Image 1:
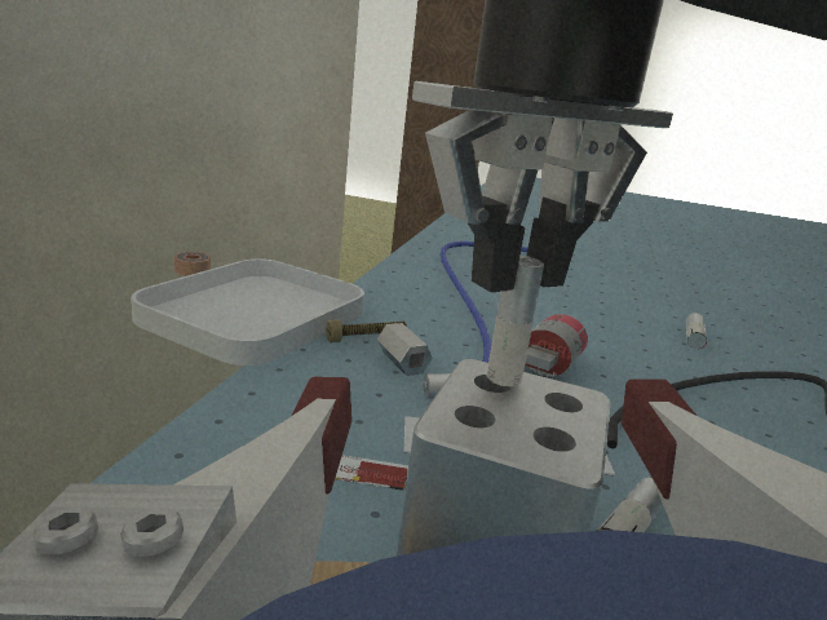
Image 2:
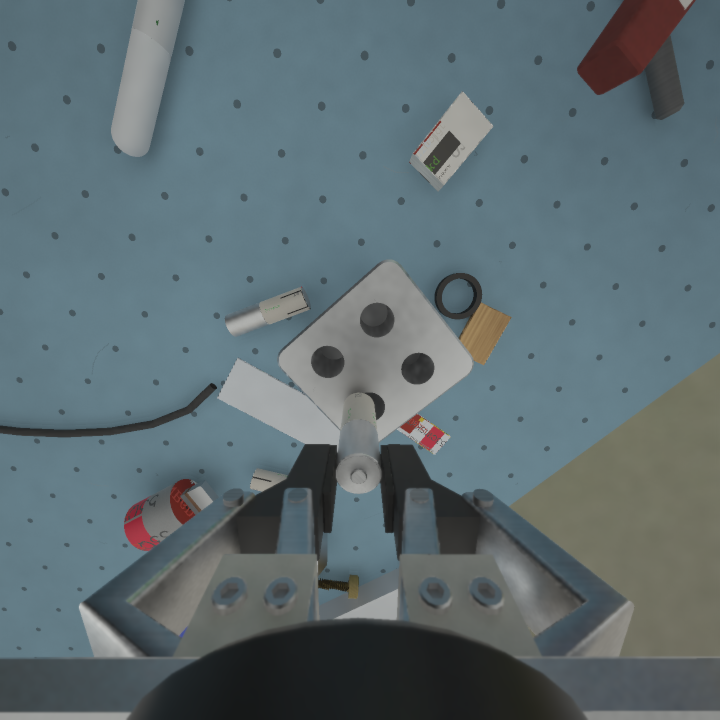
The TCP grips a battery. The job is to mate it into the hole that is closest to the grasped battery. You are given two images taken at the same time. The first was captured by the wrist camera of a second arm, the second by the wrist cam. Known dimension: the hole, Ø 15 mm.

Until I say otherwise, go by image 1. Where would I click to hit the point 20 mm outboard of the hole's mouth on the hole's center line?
[500, 338]

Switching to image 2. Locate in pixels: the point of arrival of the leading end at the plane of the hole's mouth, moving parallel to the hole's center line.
[358, 405]

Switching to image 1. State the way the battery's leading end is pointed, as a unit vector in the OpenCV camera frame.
[-0.11, 0.93, 0.35]

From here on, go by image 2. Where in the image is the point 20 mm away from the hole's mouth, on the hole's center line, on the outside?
[370, 427]

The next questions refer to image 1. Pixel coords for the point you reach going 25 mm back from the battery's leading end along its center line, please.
[514, 321]

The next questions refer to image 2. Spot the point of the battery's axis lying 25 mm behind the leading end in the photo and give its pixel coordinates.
[358, 433]

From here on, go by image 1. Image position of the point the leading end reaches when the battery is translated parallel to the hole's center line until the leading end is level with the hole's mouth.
[503, 382]

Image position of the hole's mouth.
[492, 383]

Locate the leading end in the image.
[503, 378]

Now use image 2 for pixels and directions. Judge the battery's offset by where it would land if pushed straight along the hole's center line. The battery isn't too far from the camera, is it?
No, it isn't.

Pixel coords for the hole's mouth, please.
[369, 407]

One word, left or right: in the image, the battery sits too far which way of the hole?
left

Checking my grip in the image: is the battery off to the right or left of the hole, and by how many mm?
Left, 4.7 mm

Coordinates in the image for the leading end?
[358, 406]

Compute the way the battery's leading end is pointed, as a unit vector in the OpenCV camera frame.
[0.00, -0.28, 0.96]

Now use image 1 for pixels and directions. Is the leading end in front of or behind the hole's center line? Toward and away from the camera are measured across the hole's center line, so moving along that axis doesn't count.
Behind

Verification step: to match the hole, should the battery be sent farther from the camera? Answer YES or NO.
NO
